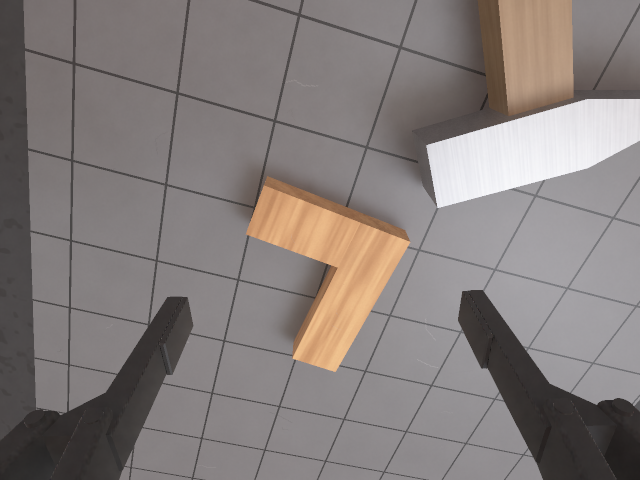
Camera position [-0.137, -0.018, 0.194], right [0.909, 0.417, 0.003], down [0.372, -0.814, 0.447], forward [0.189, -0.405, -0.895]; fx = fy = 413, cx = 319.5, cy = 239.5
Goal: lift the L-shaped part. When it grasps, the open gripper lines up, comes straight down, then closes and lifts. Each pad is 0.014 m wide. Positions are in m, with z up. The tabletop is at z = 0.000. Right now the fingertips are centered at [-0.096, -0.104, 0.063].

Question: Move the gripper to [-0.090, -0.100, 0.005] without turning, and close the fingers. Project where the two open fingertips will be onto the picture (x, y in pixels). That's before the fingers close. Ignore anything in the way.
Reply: [234, 242] and [438, 237]

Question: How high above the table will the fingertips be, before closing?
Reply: 0.005 m

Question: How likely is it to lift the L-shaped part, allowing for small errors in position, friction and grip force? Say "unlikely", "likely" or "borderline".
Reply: likely

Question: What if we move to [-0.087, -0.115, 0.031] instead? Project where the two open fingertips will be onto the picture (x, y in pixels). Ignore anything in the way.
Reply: [220, 295] and [440, 290]

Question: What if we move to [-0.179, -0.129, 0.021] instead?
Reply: [25, 237] and [248, 232]

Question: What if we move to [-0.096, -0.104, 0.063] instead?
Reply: [191, 311] and [459, 305]

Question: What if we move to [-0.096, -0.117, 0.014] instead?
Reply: [209, 273] and [415, 268]

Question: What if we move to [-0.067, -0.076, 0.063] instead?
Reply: [285, 283] and [566, 277]

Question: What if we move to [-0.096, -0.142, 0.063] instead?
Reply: [164, 378] and [409, 373]

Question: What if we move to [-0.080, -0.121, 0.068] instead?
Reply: [212, 364] and [472, 359]

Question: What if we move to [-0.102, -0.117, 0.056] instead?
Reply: [170, 319] and [423, 314]
